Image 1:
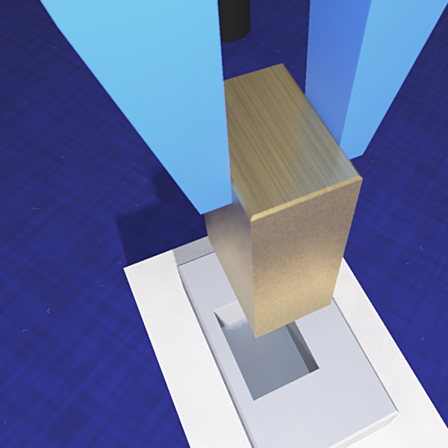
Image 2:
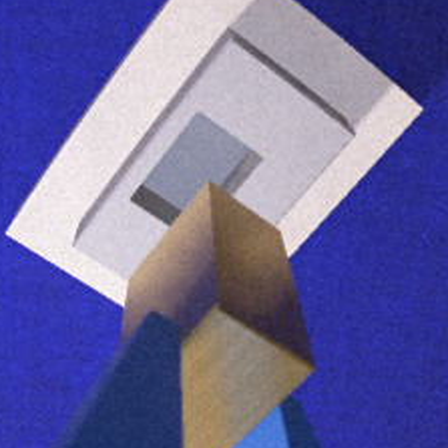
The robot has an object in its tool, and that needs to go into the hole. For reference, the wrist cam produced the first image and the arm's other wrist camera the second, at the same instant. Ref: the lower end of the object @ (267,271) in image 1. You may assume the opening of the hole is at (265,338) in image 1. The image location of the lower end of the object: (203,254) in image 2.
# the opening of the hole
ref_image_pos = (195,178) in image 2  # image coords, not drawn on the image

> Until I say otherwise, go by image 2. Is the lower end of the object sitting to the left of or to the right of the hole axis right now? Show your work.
Tip at (203,254), hole at (195,178)
Gap along the axis ≈ 63.7 mm
Pushed straight in, it lands at (200,179)
Its miss has a component of 4.4 px right
Scale that way ≈ 2.58 px/mm
Offset = 4.4 / 2.58 = 1.7 mm
So: Right
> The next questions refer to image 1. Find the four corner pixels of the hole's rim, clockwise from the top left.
(213,310), (275,284), (319,368), (253,400)
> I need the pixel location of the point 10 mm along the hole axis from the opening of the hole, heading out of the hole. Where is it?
(265,330)
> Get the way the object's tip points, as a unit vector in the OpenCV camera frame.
[-0.06, 0.52, 0.85]
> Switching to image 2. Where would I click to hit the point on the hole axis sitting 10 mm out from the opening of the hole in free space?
(195,188)
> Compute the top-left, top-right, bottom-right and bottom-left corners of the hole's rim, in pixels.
(198,110), (264,158), (193,242), (128,200)
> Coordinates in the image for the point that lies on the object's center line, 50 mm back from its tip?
(207,345)
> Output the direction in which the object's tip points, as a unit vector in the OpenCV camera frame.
[0.01, -0.54, 0.84]
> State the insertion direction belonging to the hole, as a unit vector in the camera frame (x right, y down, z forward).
[0.01, -0.54, 0.84]
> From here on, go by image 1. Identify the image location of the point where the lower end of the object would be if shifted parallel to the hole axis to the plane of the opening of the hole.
(267,335)
